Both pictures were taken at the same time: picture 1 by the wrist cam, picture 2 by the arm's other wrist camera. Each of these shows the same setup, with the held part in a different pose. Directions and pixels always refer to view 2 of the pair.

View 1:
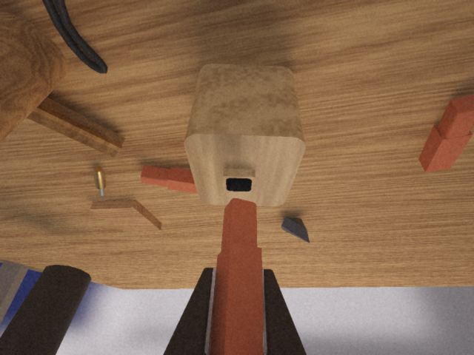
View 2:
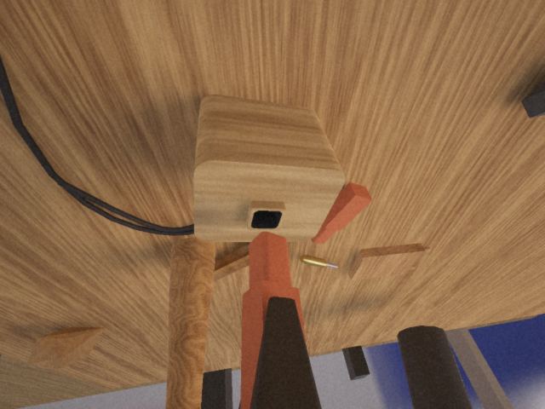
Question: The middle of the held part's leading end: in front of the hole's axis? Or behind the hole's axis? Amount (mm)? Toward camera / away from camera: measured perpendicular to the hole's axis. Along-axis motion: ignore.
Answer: in front, 1.3 mm

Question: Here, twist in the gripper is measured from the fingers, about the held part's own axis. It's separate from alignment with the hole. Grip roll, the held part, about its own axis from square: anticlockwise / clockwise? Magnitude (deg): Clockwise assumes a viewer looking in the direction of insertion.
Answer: clockwise, 22 deg

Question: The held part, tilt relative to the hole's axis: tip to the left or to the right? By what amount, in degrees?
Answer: right, 4 deg

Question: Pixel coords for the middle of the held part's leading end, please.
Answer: (267, 241)

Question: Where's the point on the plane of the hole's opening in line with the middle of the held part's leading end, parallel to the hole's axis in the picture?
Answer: (264, 218)

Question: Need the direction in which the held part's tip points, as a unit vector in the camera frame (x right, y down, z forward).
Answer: [-0.08, -0.74, 0.67]

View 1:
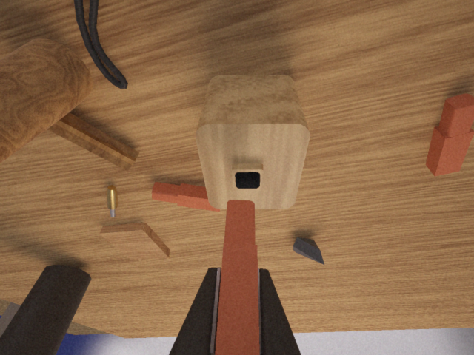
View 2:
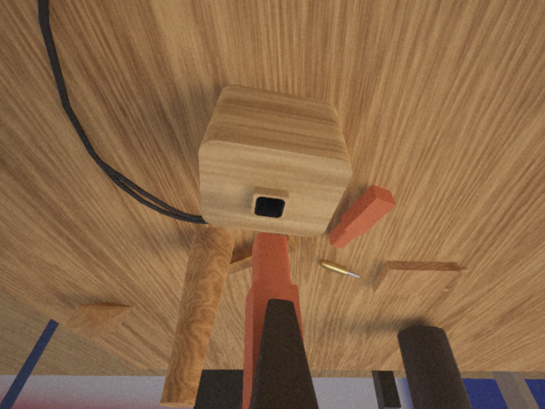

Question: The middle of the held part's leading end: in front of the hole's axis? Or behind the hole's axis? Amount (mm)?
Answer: behind, 3.5 mm

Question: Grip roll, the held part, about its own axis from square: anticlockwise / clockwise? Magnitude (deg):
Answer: clockwise, 4 deg

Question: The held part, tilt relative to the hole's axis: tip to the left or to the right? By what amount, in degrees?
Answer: left, 4 deg

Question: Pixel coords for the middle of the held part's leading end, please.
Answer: (269, 241)

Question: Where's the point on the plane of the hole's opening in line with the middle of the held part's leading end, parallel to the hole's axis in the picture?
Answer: (270, 213)

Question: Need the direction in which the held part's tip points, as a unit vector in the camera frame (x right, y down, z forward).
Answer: [-0.06, -0.73, 0.68]

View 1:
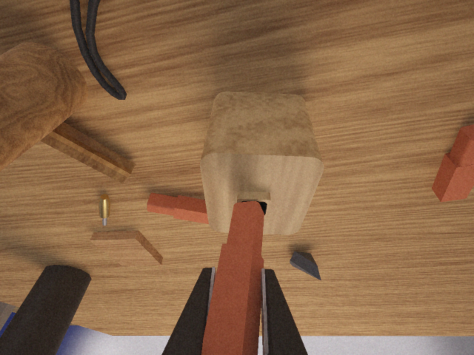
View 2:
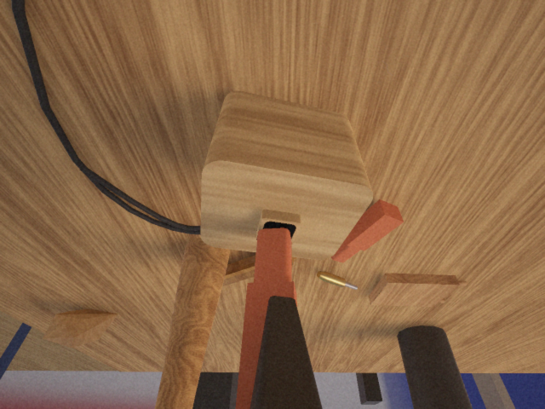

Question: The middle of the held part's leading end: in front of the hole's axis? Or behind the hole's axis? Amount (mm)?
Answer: behind, 1.6 mm

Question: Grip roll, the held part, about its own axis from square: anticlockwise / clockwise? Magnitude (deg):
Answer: anticlockwise, 20 deg

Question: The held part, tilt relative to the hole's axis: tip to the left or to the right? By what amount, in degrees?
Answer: right, 1 deg

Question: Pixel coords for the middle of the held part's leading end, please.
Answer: (275, 236)

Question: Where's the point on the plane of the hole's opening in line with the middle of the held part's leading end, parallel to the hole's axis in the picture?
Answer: (275, 234)

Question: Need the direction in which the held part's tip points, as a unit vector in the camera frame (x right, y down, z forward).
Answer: [0.02, -0.79, 0.61]

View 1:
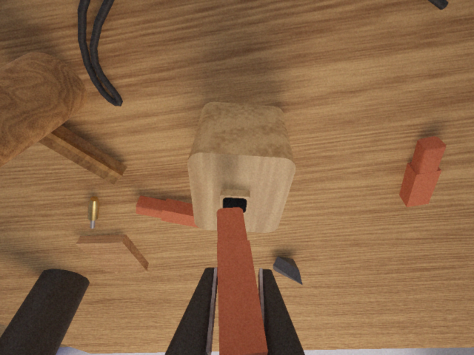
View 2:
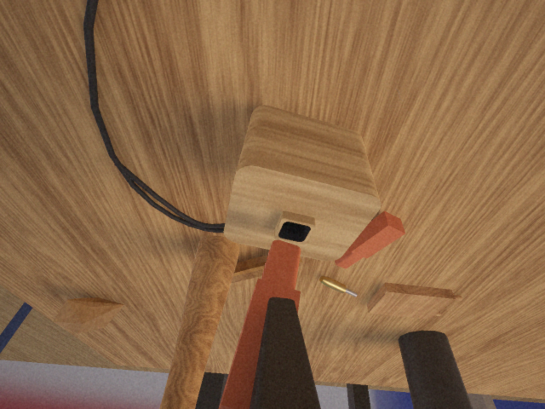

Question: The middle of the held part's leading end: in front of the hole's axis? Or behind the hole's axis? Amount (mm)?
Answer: behind, 1.1 mm

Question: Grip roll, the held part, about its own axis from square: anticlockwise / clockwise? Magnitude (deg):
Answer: 0 deg

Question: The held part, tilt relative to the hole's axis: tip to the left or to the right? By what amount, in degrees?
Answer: right, 7 deg

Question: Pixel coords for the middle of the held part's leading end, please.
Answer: (284, 251)

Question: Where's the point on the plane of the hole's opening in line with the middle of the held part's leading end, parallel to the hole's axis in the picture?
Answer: (285, 233)

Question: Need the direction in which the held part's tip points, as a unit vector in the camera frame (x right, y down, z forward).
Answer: [0.17, -0.59, 0.79]

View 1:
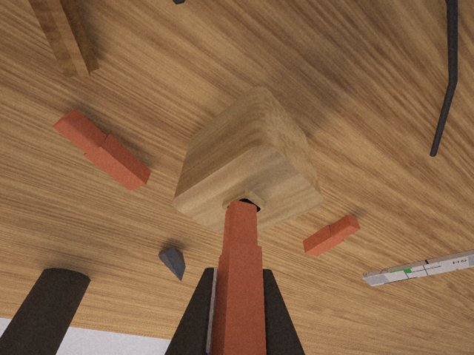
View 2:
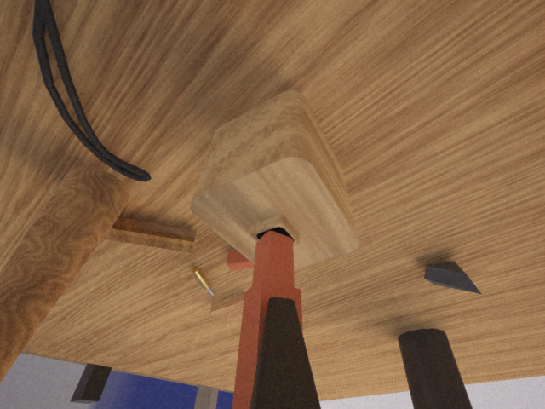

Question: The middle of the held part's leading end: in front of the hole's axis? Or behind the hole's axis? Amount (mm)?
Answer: behind, 1.4 mm

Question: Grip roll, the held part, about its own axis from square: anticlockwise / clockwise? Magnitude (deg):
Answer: clockwise, 19 deg

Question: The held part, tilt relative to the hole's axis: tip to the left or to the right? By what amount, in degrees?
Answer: 0 deg

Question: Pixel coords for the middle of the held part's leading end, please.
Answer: (274, 241)

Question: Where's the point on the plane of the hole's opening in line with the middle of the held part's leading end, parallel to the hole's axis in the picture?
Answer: (274, 240)

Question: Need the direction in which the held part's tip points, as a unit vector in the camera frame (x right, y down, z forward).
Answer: [0.01, -0.72, 0.69]
